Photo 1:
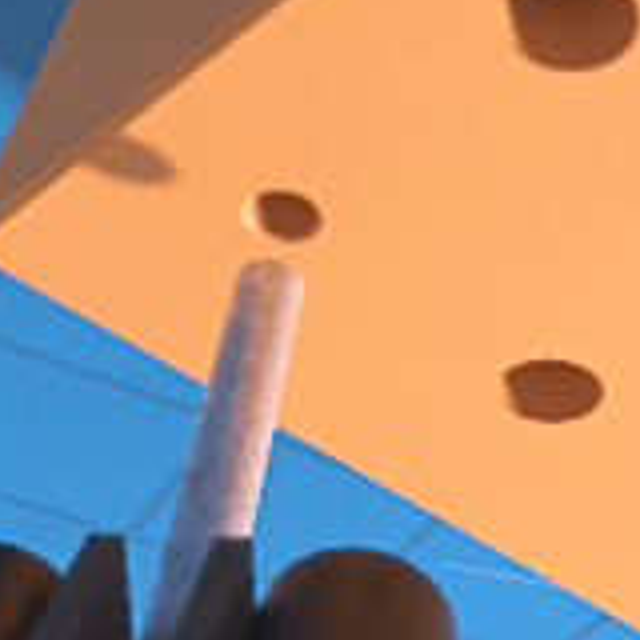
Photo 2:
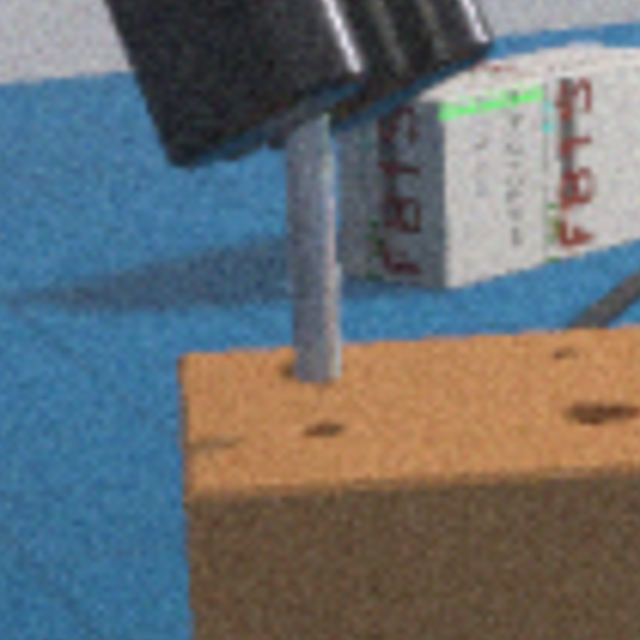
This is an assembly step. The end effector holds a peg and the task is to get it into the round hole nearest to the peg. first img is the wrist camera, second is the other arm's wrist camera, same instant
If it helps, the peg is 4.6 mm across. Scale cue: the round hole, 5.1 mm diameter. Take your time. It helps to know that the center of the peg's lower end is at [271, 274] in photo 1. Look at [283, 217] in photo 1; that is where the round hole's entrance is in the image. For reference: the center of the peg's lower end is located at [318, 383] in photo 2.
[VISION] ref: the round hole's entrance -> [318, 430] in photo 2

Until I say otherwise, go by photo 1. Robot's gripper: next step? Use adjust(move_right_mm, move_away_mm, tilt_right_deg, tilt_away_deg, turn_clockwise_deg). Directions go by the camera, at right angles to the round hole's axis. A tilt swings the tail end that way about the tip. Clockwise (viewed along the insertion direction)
adjust(-0.2, -0.2, 0, 0, 0)
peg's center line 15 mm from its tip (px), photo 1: [222, 477]
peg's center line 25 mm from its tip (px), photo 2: [306, 132]
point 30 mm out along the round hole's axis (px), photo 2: [304, 130]
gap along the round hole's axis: 4.8 mm
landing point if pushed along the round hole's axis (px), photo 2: [321, 430]
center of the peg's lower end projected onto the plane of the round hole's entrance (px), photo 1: [284, 219]
